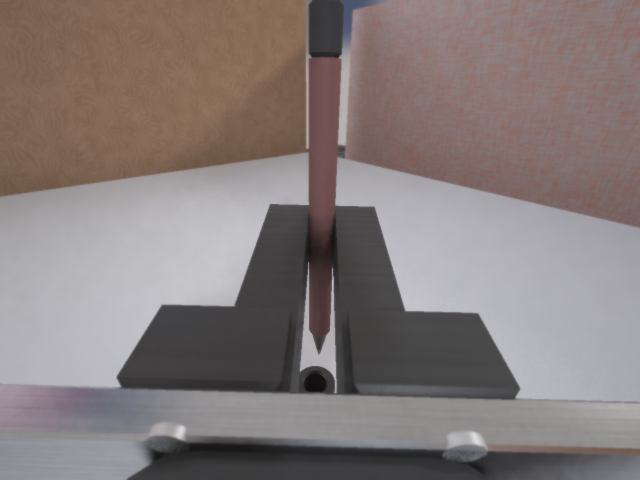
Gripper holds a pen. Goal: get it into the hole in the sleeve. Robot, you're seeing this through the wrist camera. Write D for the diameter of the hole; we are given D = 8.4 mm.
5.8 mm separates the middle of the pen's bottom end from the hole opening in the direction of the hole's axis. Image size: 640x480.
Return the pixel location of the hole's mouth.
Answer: x=315, y=382
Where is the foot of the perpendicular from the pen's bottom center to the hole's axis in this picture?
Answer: x=315, y=371
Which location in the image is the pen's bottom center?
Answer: x=319, y=353
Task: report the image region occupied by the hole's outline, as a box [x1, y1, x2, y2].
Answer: [303, 372, 326, 392]
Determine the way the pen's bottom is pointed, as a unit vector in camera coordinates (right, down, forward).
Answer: [-0.02, 0.89, 0.46]
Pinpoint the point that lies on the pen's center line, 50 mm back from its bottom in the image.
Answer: x=321, y=238
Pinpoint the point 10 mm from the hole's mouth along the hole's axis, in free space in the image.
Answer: x=315, y=363
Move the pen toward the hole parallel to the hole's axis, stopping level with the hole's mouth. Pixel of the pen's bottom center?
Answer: x=318, y=364
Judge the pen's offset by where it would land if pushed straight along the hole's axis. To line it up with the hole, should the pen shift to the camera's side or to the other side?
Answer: the camera's side
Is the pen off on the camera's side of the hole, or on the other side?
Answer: the other side
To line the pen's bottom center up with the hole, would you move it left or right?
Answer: left
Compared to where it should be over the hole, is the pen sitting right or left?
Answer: right
